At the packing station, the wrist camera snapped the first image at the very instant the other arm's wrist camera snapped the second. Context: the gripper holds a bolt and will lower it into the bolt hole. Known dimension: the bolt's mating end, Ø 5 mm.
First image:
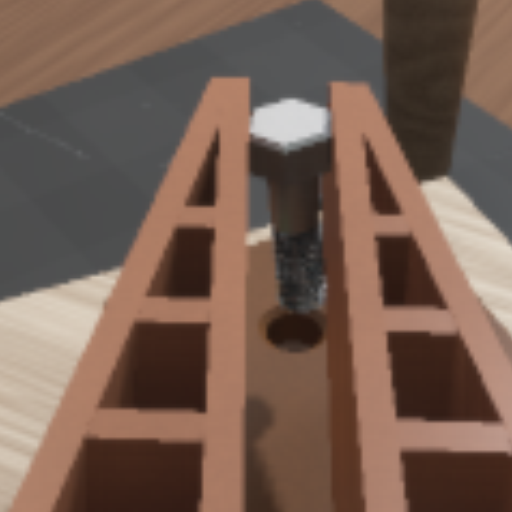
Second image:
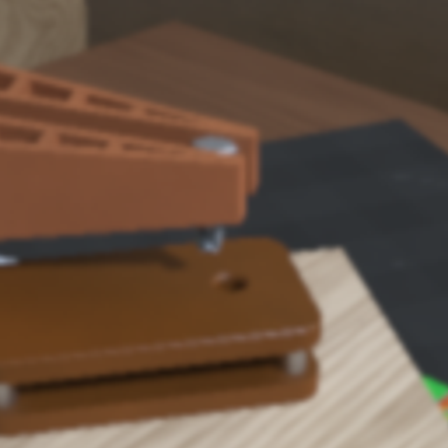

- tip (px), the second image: (208, 246)
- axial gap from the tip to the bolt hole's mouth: 7.6 mm
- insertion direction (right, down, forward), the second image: [0.00, 0.84, 0.55]
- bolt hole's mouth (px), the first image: (294, 327)
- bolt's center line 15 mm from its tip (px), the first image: (292, 173)
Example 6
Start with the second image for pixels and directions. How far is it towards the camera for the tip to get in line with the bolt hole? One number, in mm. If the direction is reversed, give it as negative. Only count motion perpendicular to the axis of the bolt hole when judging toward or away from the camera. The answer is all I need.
0.4
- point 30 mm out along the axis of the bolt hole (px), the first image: (301, 85)
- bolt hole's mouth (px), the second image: (230, 282)
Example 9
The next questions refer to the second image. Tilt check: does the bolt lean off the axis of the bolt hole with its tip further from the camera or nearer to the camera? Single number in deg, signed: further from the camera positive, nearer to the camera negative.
-5
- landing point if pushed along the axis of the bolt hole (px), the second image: (208, 281)
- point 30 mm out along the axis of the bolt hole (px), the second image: (232, 140)
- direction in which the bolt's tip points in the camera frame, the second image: [-0.05, 0.88, 0.48]
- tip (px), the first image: (302, 298)
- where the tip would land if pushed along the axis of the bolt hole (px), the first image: (300, 356)
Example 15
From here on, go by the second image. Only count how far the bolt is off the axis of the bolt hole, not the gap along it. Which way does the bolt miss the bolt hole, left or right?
left
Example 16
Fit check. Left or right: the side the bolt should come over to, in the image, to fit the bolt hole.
Right
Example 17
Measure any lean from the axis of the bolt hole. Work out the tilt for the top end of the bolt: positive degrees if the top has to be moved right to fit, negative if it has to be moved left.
-3°
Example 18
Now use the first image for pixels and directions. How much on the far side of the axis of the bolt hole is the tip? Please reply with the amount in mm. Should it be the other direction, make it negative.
-4.3
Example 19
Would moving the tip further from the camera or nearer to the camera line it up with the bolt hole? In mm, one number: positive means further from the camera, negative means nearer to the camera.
4.3
